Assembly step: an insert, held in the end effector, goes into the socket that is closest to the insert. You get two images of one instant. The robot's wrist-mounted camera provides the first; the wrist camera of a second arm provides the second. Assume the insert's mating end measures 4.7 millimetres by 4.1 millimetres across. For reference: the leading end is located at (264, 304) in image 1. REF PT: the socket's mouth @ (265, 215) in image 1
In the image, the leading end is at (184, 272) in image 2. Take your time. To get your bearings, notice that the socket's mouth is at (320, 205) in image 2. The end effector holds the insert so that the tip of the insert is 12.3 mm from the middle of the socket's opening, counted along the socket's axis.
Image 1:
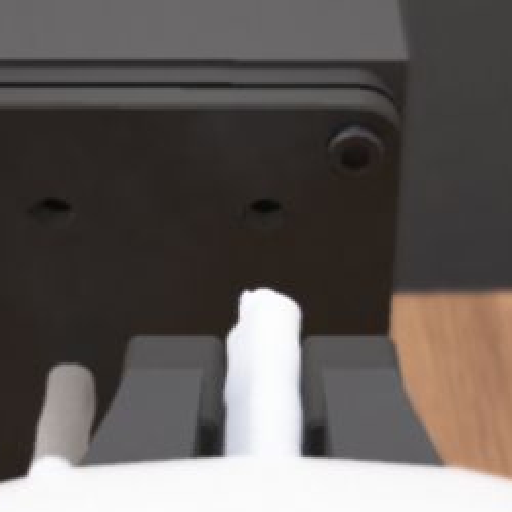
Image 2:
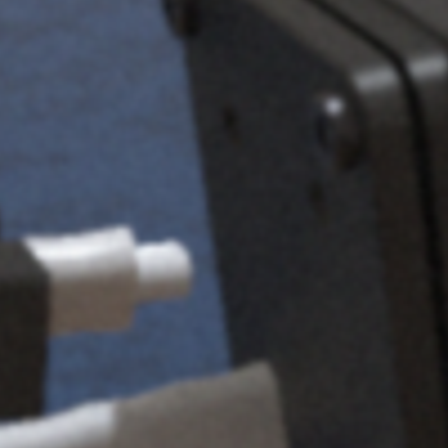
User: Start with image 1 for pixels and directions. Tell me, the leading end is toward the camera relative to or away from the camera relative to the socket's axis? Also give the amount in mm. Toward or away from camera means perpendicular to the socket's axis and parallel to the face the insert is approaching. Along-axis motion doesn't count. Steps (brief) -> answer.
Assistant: Image 1: leading end at (264, 304), socket at (265, 215)
Image 2: leading end at (184, 272), socket at (320, 205)
Let g be the gap along the axis, d the offset away from image 1's camera, and s the offset to the right in image 1
s ≈ 0.0 mm
In image 1 it looks 9.8 mm out along the axis: 0.6 g + 0.8 d = 9.8
In image 2 it looks 12.2 mm out along the axis: 0.97 g + 0.09 d - 0.24 s = 12.2
Solving: g = 12.3 mm, d = 3.0 mm
Final answer: Away, 3.0 mm
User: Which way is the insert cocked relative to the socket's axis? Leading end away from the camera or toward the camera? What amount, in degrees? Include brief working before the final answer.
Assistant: If it were straight, the insert would be seen about 41° from end-on
It's seen about 34° from end-on
Its back end leans 41 - 34 = 7° toward the camera, so its leading end points away from the camera
Final answer: Away, 7°
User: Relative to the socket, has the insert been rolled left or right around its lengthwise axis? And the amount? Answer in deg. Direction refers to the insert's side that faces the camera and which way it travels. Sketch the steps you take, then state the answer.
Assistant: Across its leading end, its midline runs from (245, 295) to (282, 313)
Matched to the socket, that would run from (242, 304) to (285, 304)
So it's rolled about 31° right
Final answer: Right, 31°
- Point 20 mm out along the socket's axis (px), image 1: (263, 331)
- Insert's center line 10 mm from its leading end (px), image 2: (67, 286)
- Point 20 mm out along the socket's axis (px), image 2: (90, 260)
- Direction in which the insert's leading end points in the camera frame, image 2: [0.95, -0.13, 0.28]
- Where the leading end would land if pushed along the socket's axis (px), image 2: (324, 238)
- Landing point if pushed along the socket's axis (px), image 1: (265, 235)
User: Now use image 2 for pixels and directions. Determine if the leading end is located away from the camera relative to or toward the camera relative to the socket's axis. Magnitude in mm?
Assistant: Away, 1.1 mm
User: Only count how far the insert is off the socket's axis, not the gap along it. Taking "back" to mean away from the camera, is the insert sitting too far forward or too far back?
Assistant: too far back
